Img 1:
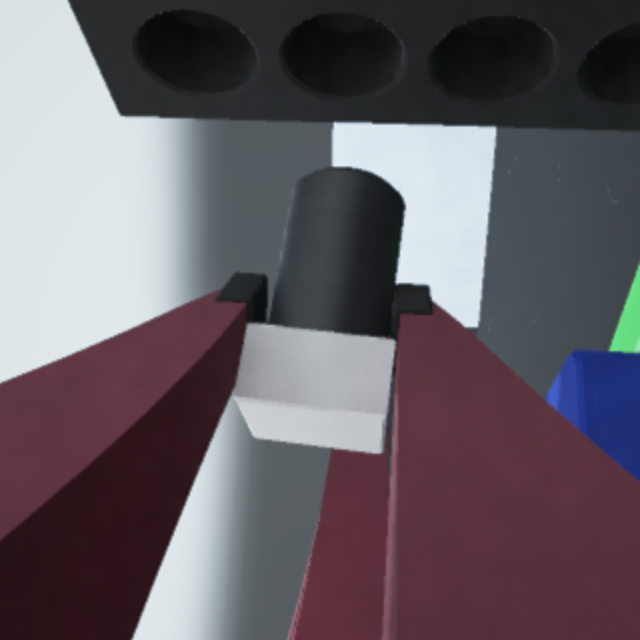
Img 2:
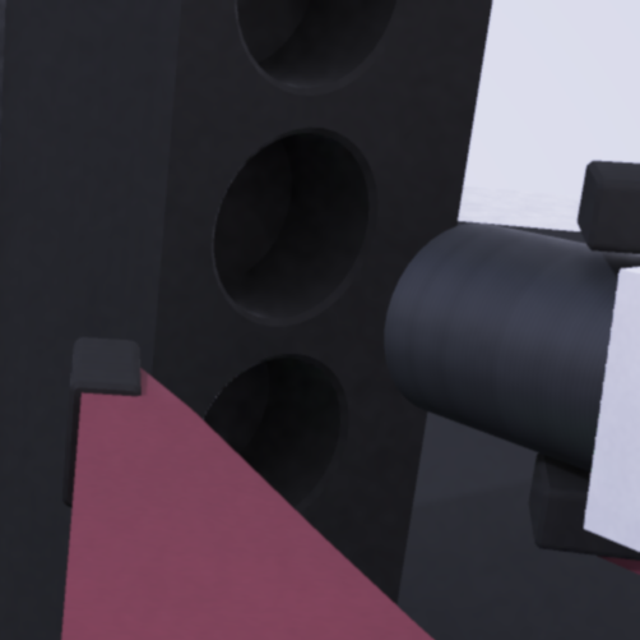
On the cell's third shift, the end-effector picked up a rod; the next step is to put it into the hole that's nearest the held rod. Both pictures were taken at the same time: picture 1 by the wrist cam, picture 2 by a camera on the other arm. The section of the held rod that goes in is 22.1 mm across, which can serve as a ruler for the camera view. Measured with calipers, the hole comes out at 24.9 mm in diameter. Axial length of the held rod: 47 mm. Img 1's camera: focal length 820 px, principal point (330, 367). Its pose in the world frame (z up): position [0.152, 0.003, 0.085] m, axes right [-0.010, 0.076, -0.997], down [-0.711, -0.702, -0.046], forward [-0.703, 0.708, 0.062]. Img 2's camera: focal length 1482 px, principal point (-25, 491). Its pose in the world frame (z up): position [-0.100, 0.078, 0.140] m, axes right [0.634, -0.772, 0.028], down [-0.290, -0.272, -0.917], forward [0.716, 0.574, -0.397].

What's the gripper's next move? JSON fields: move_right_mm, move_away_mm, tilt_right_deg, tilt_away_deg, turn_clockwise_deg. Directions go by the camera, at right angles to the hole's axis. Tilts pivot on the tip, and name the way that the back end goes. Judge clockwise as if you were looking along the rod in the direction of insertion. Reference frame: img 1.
{"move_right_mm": -3.2, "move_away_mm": -0.4, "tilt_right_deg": 4, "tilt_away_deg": -1, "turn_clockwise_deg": 0}

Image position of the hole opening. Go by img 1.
(343, 60)

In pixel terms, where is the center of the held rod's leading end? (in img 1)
(350, 193)

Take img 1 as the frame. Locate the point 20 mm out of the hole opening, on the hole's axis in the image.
(337, 143)

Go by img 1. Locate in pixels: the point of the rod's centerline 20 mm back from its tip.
(335, 286)

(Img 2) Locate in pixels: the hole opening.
(296, 229)

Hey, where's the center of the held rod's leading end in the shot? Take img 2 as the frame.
(449, 316)

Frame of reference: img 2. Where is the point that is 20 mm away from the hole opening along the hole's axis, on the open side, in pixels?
(396, 266)

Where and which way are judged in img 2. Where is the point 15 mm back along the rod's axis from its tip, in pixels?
(546, 344)

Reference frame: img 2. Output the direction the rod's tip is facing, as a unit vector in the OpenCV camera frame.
[-0.42, -0.30, 0.86]

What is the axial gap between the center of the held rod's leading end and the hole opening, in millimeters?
31 mm

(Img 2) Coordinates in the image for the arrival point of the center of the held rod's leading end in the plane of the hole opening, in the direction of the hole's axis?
(290, 253)

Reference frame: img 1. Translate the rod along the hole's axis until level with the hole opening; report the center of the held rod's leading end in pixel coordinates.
(358, 63)
